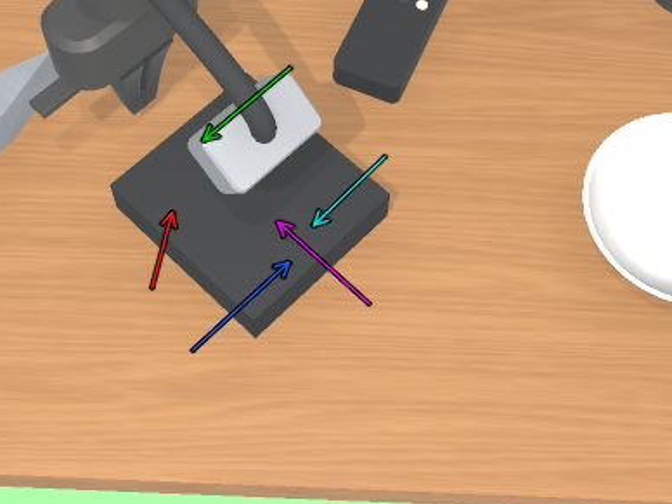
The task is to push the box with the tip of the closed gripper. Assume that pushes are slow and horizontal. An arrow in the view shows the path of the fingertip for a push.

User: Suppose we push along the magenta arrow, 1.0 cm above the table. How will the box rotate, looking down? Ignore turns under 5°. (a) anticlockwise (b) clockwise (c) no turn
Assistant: c
